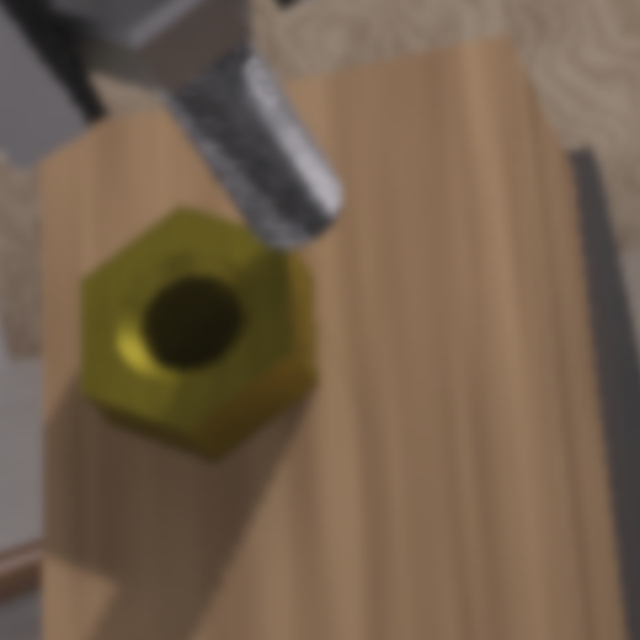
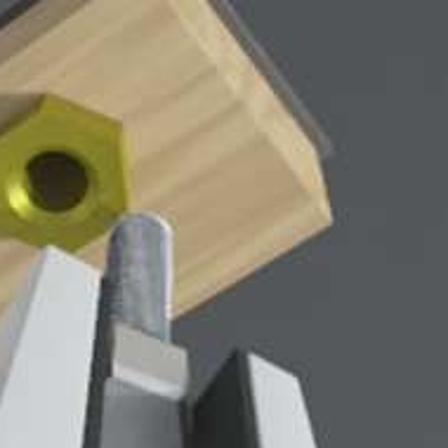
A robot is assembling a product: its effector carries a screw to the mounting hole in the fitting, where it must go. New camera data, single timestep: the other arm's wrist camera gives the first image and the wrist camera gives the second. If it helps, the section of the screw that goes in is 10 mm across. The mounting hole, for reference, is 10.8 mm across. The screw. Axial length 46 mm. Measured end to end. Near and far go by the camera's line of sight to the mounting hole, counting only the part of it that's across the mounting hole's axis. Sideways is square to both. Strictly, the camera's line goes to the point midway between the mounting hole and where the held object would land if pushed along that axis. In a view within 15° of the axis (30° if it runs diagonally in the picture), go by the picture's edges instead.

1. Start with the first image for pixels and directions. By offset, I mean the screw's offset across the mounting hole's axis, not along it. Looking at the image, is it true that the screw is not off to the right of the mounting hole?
No

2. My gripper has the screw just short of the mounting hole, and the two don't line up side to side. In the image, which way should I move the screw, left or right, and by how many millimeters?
Left, 15.1 mm

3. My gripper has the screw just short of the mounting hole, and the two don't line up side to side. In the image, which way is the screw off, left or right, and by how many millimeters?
Right, 15.1 mm
